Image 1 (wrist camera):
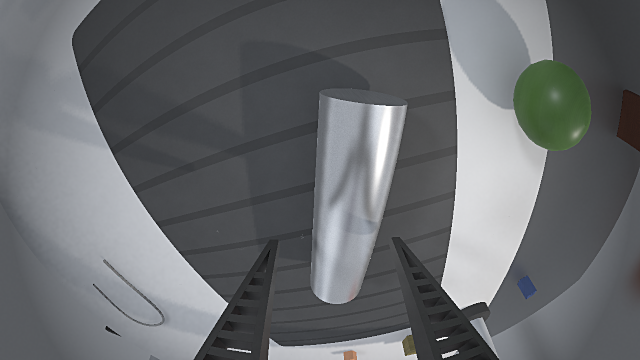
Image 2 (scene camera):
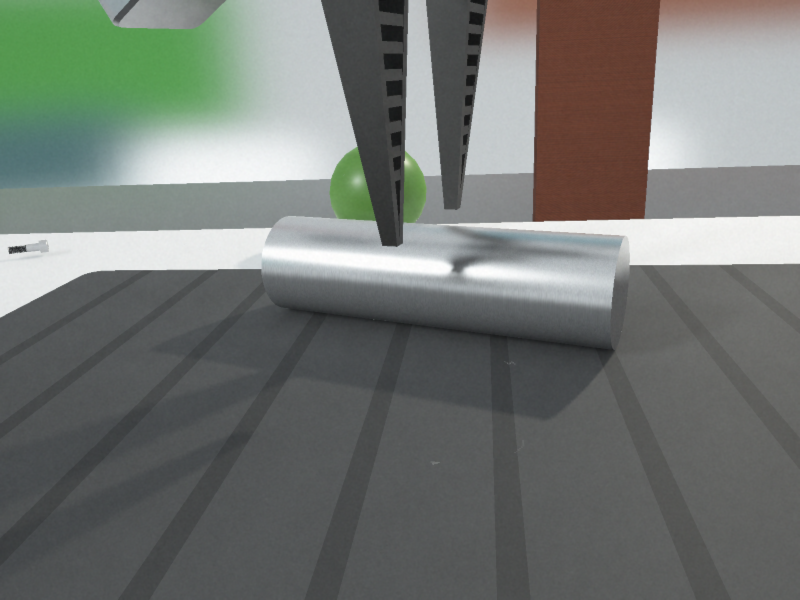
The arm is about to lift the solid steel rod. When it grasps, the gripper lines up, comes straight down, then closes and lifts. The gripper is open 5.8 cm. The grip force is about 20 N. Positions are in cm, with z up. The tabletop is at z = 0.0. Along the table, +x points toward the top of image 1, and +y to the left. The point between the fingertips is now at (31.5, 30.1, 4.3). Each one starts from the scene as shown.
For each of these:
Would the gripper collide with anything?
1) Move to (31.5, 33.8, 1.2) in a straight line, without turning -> Yes.
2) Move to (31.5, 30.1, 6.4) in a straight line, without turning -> No.
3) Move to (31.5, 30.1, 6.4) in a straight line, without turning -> No.
